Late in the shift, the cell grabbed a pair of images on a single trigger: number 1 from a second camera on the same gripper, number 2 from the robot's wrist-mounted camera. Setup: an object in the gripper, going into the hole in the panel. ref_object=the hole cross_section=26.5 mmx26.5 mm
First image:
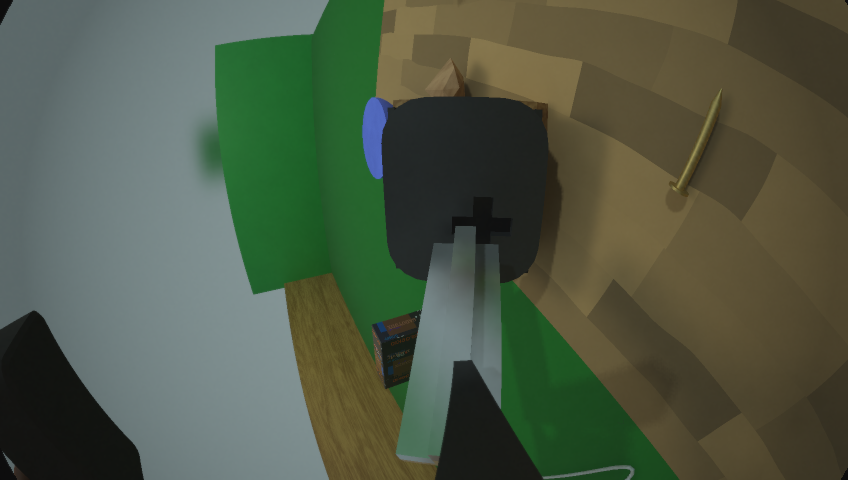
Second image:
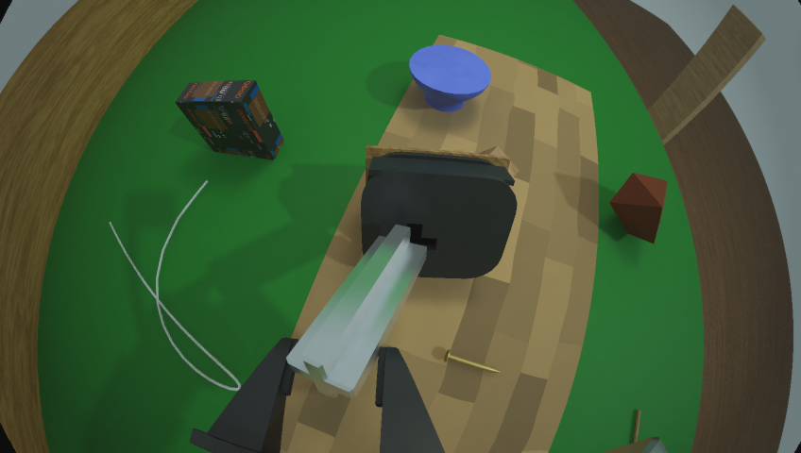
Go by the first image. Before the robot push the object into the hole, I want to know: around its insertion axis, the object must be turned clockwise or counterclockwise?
Clockwise

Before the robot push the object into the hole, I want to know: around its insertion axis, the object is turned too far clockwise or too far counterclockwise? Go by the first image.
Too far counterclockwise

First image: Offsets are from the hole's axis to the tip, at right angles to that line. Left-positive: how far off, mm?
7 mm

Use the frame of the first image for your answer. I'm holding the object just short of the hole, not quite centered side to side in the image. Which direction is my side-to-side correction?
Rightward.

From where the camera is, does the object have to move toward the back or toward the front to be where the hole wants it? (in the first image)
front

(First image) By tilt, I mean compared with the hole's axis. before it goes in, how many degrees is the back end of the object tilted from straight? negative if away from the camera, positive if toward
-19°

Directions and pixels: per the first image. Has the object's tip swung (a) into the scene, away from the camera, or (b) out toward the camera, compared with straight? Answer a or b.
b

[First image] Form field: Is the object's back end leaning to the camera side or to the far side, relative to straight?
The back end leans 19° to the far side.

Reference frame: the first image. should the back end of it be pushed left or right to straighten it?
right

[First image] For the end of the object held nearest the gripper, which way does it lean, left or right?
left

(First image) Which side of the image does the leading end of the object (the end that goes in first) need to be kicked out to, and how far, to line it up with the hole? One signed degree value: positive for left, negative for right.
3°
